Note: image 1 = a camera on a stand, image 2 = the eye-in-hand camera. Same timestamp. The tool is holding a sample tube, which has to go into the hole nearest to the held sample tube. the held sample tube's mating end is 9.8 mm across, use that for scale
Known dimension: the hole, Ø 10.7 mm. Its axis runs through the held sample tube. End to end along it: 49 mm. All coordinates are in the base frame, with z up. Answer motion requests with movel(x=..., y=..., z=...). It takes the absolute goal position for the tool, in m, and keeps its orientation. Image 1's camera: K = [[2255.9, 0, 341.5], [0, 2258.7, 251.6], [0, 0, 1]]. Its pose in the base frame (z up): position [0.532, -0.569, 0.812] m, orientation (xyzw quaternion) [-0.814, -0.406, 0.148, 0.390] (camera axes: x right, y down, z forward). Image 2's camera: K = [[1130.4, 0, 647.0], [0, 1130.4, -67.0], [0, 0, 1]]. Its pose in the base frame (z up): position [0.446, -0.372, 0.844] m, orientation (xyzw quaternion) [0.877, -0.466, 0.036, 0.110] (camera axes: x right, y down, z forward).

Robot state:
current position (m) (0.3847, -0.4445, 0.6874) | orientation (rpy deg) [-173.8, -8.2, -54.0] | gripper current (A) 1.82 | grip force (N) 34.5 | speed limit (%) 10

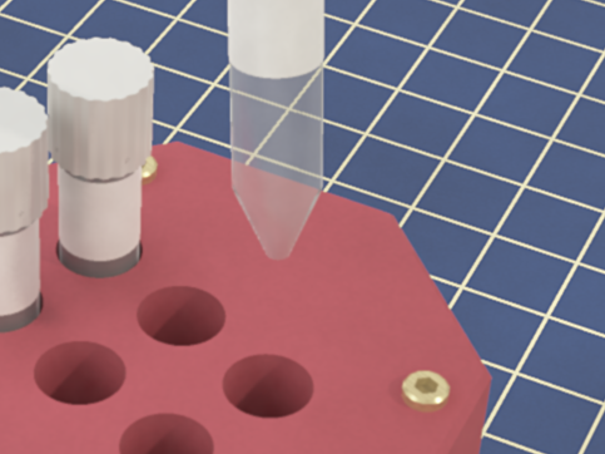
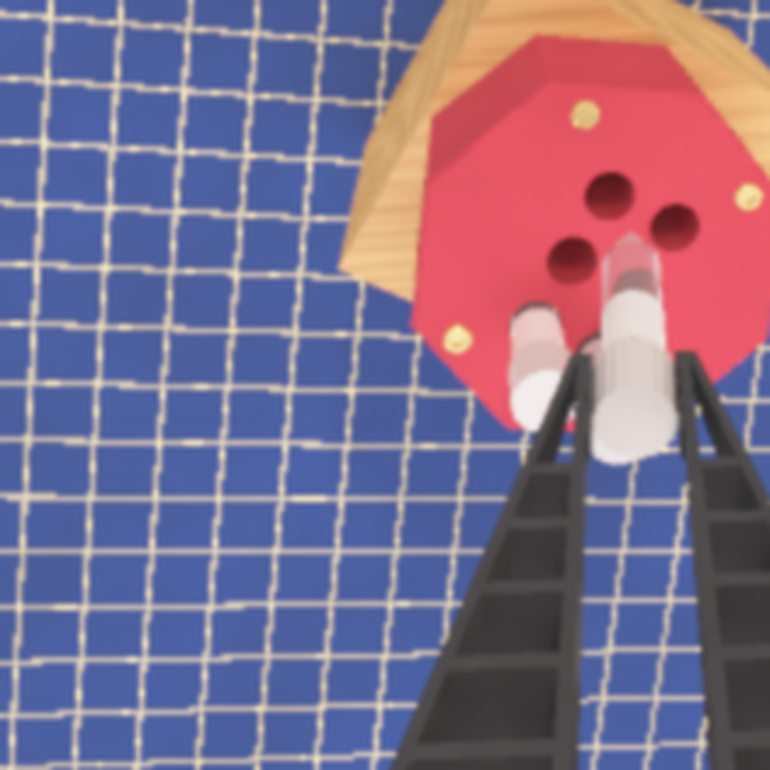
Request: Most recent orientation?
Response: [-173.8, -8.2, -54.0]

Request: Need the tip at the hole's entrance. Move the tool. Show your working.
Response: Now at (0.3847, -0.4445, 0.6874)
Move by (-0.0008, 0.0007, -0.0212)
x: 0.3847 - 0.0008 = 0.3839
y: -0.4445 + 0.0007 = -0.4438
z: 0.6874 - 0.0212 = 0.6662
=> movel(x=0.3839, y=-0.4438, z=0.6662)
